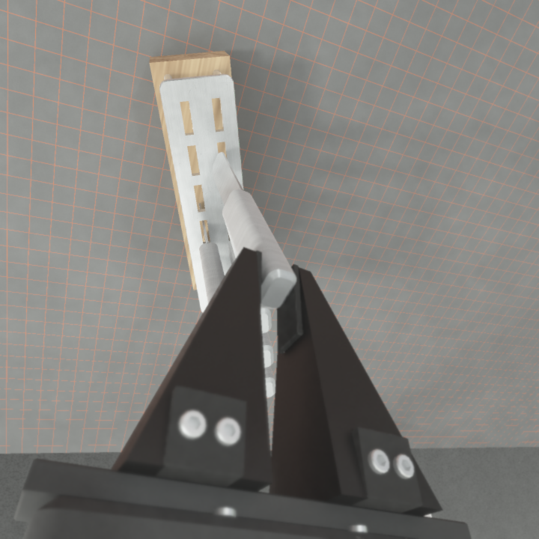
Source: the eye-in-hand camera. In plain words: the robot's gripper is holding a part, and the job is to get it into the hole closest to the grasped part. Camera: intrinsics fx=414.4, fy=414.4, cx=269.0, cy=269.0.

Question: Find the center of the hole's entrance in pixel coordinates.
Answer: (222, 157)

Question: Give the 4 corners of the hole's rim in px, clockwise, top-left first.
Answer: (216, 142), (225, 141), (228, 171), (220, 172)

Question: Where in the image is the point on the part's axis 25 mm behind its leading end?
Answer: (222, 173)

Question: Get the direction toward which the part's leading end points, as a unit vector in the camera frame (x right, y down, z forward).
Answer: [-0.26, -0.54, 0.80]

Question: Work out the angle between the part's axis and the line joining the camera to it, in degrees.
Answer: 20

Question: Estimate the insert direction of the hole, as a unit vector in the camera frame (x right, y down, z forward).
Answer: [-0.22, -0.55, 0.81]

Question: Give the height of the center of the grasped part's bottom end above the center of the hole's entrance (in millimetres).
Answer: 1.3

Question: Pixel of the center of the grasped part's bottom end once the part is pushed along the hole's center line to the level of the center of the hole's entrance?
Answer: (215, 158)

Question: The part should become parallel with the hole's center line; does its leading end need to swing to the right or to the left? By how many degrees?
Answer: 2° right

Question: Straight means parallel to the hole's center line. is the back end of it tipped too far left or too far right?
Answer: right

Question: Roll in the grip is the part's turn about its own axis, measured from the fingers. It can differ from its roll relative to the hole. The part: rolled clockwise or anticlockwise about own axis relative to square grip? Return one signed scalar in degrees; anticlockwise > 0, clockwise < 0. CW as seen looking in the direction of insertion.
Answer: 0

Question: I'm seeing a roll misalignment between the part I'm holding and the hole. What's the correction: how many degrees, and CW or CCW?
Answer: 30° CCW

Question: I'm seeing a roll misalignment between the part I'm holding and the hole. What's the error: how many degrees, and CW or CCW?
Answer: 30° CW

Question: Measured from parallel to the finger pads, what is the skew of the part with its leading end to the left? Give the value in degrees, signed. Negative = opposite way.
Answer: +7

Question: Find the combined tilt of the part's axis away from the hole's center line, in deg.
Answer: 2
